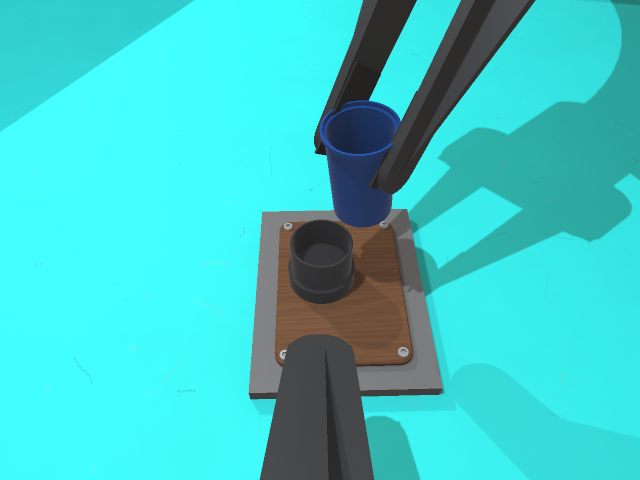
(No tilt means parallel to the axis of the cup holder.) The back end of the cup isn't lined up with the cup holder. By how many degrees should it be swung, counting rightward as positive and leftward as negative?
+5°

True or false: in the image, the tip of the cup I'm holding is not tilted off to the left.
True

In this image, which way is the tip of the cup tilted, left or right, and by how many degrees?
Right, 5 degrees

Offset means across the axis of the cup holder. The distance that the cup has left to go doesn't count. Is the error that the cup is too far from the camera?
Yes

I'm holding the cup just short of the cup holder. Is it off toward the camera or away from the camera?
It's off away from the camera.

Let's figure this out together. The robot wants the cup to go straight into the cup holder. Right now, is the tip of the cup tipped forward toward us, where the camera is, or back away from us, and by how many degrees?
Back away from us, 5 degrees.

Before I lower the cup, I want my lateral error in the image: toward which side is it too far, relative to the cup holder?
The right.

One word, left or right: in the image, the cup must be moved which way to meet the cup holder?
left
